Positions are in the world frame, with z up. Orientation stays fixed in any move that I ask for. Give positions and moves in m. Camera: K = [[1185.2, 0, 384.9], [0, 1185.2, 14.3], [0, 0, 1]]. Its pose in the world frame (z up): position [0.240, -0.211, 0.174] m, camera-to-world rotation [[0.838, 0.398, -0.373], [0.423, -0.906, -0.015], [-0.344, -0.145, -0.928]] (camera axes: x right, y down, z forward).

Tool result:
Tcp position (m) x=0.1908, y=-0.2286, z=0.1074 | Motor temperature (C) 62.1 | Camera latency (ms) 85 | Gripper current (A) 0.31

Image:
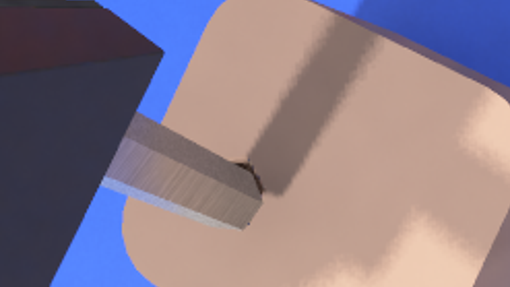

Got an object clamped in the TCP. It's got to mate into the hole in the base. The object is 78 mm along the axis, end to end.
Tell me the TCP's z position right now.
0.1074
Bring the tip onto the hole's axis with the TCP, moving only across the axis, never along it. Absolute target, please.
x=0.1882, y=-0.2288, z=0.1074
